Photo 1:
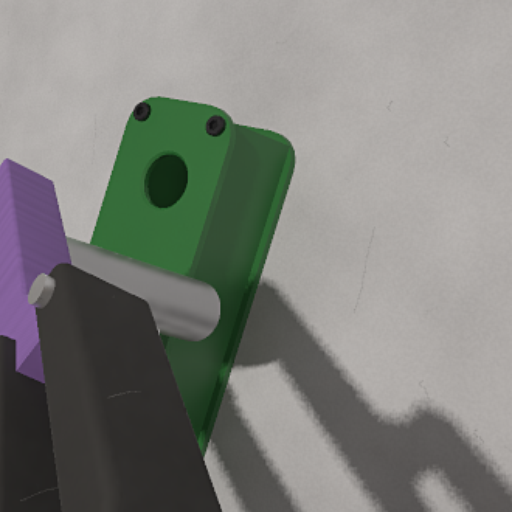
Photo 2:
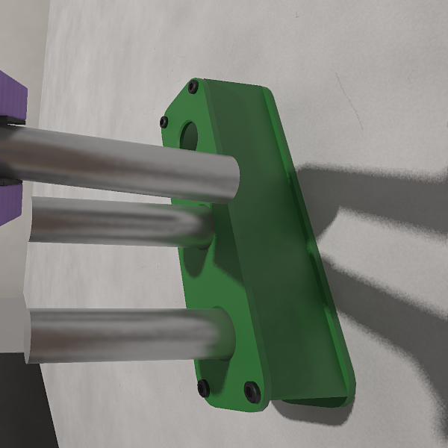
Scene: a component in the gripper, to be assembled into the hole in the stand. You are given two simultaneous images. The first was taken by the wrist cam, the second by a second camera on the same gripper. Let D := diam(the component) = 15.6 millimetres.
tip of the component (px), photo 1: [194, 311]
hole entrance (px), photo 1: [163, 180]
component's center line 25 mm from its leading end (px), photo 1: [129, 291]
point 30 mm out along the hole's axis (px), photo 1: [89, 156]
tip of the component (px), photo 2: [225, 179]
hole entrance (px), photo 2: [186, 140]
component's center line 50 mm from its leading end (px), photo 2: [72, 160]
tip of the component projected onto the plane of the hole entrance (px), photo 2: [242, 181]
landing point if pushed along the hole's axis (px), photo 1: [209, 313]
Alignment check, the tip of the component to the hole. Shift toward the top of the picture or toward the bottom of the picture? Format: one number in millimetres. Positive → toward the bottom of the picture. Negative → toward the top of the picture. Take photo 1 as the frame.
-31.8
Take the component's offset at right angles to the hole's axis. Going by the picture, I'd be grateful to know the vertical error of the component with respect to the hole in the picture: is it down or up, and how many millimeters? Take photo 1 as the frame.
Down, 31.8 mm
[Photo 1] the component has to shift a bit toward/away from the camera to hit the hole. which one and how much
away, 26.4 mm
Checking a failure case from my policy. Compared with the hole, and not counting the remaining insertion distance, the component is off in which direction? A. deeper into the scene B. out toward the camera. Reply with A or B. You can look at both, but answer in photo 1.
B
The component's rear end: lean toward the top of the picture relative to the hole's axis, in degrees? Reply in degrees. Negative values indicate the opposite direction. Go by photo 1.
+4
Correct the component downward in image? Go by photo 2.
No
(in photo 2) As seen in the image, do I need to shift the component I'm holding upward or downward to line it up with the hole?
upward
